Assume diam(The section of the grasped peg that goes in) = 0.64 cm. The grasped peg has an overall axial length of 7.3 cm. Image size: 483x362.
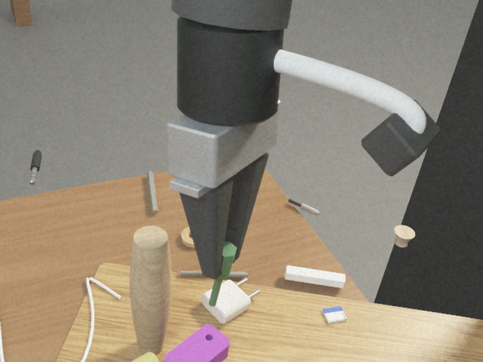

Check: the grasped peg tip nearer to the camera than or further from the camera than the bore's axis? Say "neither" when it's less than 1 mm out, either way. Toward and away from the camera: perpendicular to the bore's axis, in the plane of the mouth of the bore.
neither

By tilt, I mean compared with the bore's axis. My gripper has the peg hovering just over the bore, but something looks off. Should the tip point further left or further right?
Further right.

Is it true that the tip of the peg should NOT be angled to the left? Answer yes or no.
yes

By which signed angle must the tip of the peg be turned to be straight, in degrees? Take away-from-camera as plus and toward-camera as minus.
-7°

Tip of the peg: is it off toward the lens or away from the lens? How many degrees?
Away from the lens, 7°
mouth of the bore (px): (209, 337)
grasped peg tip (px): (212, 303)
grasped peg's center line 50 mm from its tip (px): (221, 267)
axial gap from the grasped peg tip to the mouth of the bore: 4.47 cm
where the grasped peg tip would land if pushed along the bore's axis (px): (209, 337)
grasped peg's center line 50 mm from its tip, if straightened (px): (216, 260)
